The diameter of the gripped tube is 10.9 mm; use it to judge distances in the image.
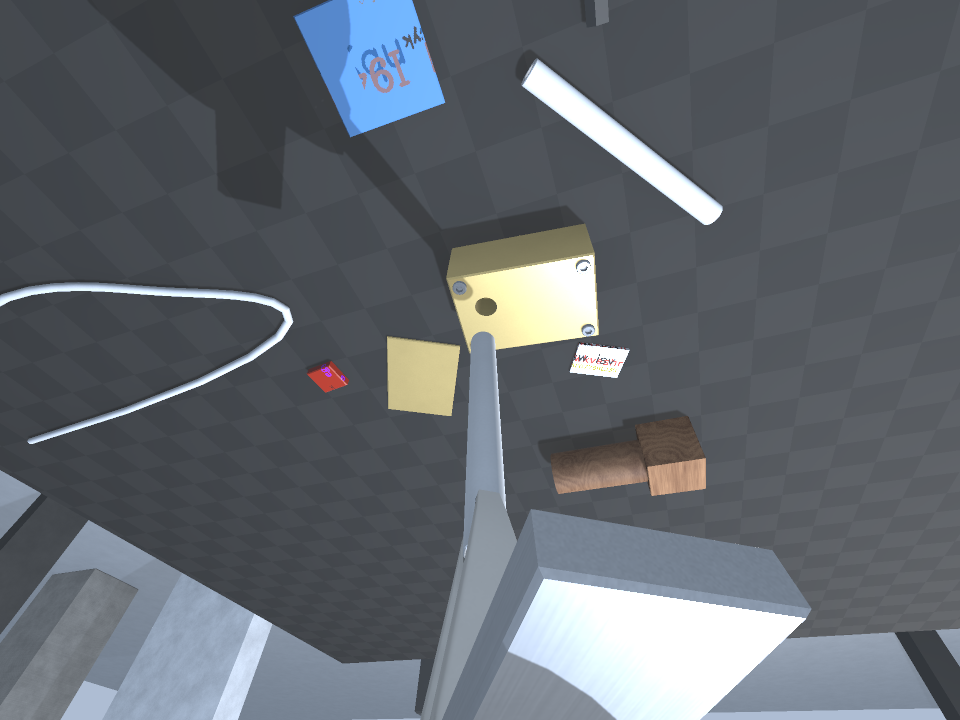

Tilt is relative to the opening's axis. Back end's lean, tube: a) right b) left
a
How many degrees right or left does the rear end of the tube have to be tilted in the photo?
2.0° left.
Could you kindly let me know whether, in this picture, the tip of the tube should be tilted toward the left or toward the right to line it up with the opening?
The tip should be tilted toward the right.
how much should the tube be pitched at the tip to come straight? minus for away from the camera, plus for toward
+11.8°
